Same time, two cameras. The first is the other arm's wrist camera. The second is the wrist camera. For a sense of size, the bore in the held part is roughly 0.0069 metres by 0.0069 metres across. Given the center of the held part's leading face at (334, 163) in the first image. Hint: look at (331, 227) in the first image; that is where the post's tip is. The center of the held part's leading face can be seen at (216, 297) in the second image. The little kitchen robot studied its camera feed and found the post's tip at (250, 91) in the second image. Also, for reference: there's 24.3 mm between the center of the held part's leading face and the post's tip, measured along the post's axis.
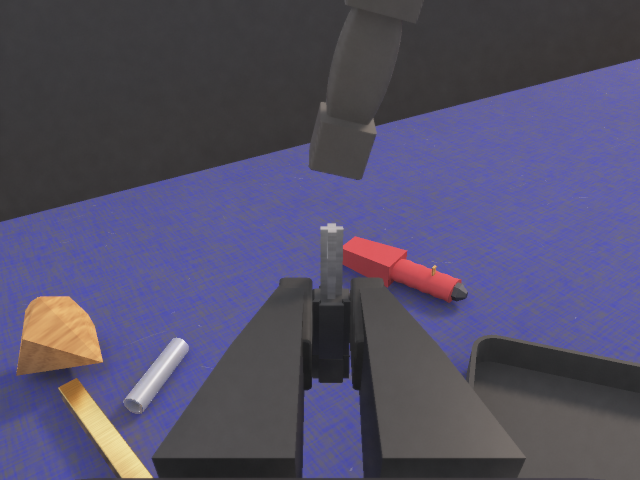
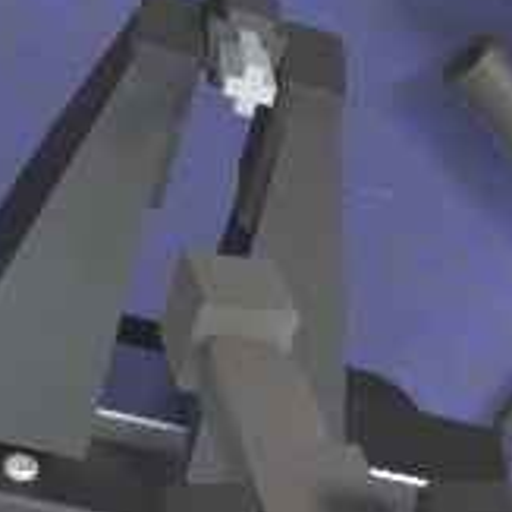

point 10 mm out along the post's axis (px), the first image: (332, 194)
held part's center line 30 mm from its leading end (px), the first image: (373, 28)
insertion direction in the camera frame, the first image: [0.00, 0.91, 0.41]
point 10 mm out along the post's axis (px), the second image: (253, 111)
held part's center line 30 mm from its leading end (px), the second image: (277, 455)
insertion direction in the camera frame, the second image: [-0.06, -0.41, 0.91]
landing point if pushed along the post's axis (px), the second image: (211, 230)
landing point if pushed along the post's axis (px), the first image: (333, 258)

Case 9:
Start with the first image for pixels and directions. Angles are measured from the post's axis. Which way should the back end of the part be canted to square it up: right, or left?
It should be canted left.

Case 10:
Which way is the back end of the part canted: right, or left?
It's canted right.

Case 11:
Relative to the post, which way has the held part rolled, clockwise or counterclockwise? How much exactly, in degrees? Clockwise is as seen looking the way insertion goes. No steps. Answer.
counterclockwise, 1°

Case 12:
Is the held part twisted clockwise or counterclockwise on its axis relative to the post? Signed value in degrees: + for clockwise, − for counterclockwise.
-1

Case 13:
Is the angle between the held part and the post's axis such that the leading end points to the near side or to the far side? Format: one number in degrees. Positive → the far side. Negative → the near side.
10

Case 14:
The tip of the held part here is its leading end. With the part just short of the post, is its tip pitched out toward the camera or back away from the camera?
Back away from the camera

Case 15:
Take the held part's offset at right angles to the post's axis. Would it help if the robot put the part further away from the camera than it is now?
Yes
